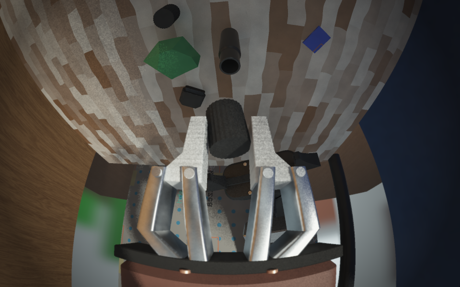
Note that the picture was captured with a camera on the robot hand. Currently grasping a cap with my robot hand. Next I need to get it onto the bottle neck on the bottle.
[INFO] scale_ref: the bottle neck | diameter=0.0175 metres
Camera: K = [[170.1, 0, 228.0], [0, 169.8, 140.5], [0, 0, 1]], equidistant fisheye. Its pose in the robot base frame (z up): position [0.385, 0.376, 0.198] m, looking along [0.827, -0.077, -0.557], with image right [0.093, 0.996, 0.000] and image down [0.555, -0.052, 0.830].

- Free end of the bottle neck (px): (229, 66)
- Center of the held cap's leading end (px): (224, 112)
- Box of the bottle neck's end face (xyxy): [219, 57, 240, 74]
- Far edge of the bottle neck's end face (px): (229, 75)
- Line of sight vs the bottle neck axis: 31 degrees
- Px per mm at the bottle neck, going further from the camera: 1.0
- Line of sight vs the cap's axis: 48 degrees
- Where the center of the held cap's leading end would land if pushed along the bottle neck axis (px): (225, 67)

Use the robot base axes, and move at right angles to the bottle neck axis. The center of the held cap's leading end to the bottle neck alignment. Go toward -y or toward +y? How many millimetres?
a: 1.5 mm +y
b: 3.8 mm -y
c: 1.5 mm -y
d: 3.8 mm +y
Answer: d

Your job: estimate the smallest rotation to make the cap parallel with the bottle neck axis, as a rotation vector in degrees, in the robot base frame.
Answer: [8, -2, 0]

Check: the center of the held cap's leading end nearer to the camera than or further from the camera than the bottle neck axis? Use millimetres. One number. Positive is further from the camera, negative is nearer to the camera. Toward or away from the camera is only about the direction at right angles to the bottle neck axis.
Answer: 1.1

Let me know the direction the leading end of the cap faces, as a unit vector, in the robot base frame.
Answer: [-0.04, -0.15, -0.99]

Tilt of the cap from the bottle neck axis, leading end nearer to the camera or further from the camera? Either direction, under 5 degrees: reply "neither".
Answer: neither
